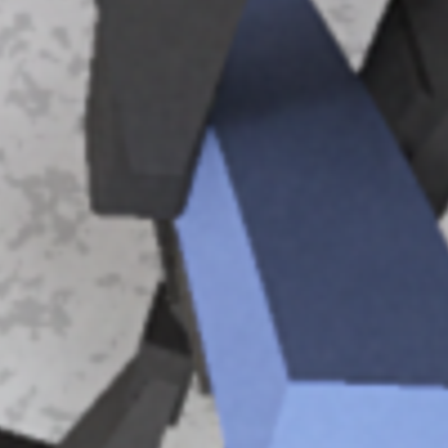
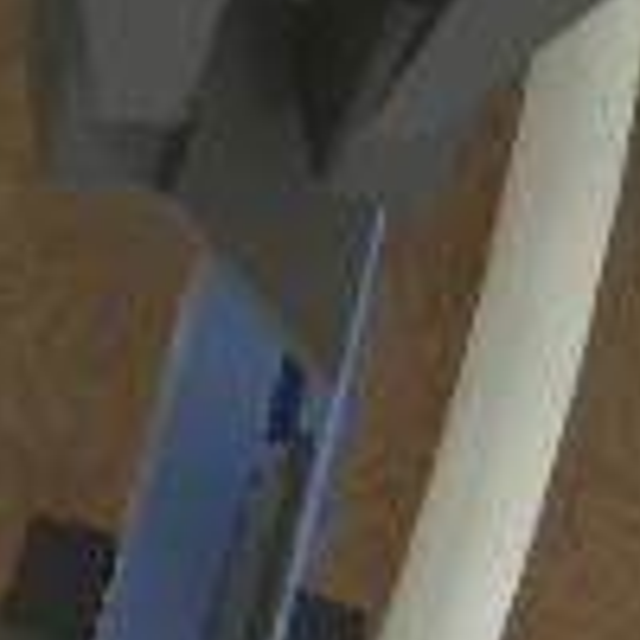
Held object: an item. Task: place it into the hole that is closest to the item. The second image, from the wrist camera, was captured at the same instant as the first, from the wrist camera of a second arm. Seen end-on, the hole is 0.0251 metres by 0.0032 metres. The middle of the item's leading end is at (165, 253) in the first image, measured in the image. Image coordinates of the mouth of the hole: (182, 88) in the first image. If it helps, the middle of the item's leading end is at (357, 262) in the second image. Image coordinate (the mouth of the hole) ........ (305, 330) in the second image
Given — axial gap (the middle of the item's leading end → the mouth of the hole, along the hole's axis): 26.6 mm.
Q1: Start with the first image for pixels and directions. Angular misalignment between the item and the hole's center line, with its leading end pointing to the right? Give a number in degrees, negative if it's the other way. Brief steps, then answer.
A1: Leading end at (165, 253)
10 mm back along its center line: (195, 296)
If it were straight, that would be at (158, 304)
The difference has a component of 35.6 px to the right
At about 6.46 px/mm, that's 35.6 / 6.46 = 5.5 mm
Its tail end leans asin(5.5 / 10) = 33° that way, so its leading end points to the left
So: -33

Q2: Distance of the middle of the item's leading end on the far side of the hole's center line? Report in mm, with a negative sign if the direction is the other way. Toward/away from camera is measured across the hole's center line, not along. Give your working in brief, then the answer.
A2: The first image: leading end at (165, 253), hole at (182, 88)
The second image: leading end at (357, 262), hole at (305, 330)
Let g be the gap along the axis, d the offset away from the first image's camera, and s the offset to the right in the first image
s ≈ 0.8 mm
In the first image it looks 24.8 mm out along the axis: 0.89 g - 0.46 d = 24.8
In the second image it looks 7.6 mm out along the axis: 0.38 g + 0.81 d - 0.45 s = 7.6
Solving: g = 26.5 mm, d = -2.6 mm
So: -2.6

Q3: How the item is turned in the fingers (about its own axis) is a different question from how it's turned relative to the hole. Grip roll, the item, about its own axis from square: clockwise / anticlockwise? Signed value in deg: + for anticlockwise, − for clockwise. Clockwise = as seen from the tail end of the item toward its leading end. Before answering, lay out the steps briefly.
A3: Across its leading end, its midline runs from (159, 256) to (171, 250)
Square in the fingers, that would run from (159, 254) to (171, 252)
So it's rolled about 24° clockwise
So: -24

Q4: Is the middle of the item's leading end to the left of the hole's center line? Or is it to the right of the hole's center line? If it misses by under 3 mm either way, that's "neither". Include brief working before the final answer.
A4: Leading end at (165, 253), hole at (182, 88)
Gap along the axis ≈ 26.6 mm
Pushed straight in, it lands at (187, 98)
Its miss has a component of 6.2 px to the right
Scale that way ≈ 7.49 px/mm
Offset = 6.2 / 7.49 = 0.8 mm
So: neither

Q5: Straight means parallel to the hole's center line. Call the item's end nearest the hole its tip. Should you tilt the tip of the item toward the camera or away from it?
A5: away

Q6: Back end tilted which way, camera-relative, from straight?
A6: Away from the camera.

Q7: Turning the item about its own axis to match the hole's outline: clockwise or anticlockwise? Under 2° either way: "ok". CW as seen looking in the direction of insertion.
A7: ok

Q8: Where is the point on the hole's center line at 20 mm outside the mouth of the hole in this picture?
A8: (166, 206)

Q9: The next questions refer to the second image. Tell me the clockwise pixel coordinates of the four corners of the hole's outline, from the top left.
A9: (316, 221), (344, 230), (293, 446), (263, 437)

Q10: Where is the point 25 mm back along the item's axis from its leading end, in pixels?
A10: (239, 105)

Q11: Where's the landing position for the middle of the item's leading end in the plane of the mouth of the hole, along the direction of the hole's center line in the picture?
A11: (297, 354)
